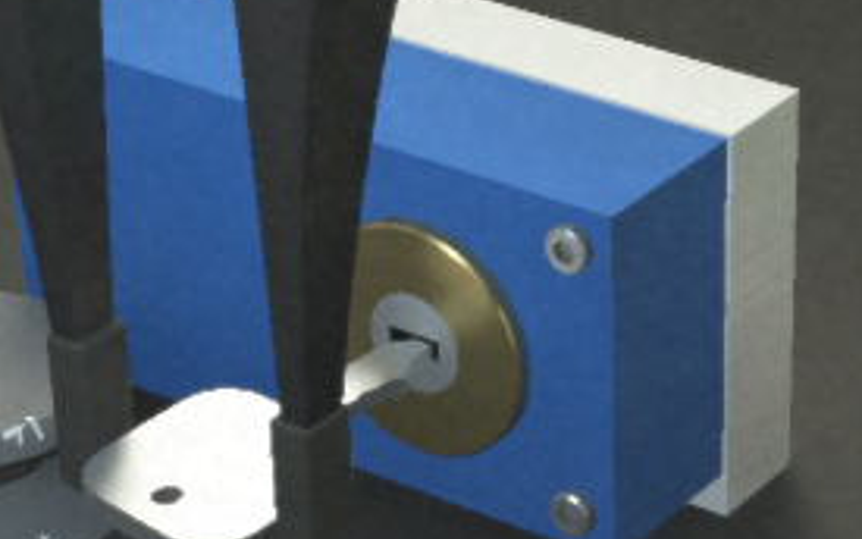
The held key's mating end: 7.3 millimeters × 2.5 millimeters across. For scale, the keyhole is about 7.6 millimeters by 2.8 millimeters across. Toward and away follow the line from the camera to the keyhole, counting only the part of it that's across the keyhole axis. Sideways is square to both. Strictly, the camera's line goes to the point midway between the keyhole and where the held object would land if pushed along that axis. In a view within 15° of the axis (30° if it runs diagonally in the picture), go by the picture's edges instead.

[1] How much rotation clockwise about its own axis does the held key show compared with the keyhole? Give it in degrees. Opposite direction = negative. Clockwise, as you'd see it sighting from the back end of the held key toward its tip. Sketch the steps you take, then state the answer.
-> Across its tip, its midline runs from [423, 343] to [425, 360]
Matched to the keyhole, that would run from [423, 342] to [425, 360]
So it's rolled about 1° clockwise
=> +1
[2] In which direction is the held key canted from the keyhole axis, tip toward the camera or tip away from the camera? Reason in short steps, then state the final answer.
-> Tip at [424, 351]
30 mm back along its center line: [242, 462]
If it were straight, that would be at [267, 458]
The difference has a component of 25.3 px away from the camera
At about 5.56 px/mm, that's 25.3 / 5.56 = 4.6 mm
Its back end leans asin(4.6 / 30) = 9° that way, so its tip points toward the camera
=> Toward
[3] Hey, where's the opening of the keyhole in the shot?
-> [414, 343]
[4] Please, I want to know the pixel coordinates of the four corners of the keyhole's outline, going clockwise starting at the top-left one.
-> [389, 324], [439, 342], [439, 362], [390, 344]
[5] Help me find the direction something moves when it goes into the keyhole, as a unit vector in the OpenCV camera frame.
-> [0.52, -0.46, 0.72]
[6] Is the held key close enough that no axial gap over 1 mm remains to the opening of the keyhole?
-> Yes
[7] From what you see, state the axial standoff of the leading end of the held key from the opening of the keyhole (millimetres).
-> 0.4 mm
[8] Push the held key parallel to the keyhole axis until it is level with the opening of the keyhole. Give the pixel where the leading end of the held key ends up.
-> [426, 350]
